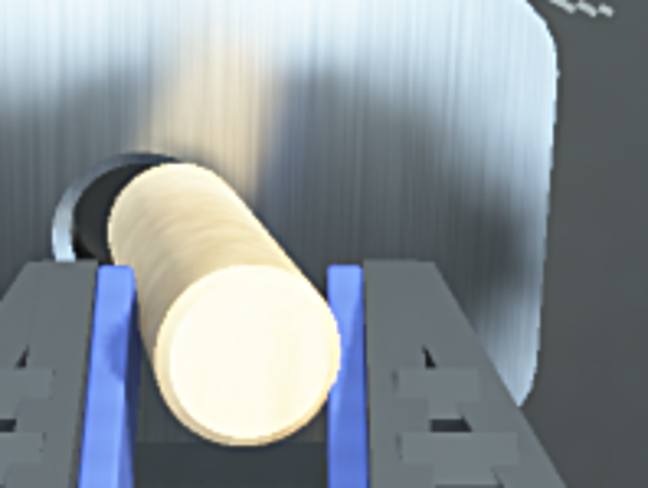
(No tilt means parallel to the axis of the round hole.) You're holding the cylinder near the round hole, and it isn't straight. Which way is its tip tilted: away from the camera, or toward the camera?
away
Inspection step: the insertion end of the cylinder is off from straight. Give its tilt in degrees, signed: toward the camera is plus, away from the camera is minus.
-6°
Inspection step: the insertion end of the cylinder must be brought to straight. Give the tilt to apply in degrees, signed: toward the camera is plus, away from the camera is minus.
6°
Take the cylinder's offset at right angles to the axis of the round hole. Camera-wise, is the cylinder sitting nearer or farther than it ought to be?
nearer
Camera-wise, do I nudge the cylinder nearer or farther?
farther
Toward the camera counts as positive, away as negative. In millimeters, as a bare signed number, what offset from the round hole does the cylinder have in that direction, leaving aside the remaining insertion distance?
1.5
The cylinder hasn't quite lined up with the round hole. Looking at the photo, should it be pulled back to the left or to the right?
It should be pulled back to the left.
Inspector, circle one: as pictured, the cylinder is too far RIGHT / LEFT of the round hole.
Right
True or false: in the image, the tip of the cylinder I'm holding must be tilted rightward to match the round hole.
True
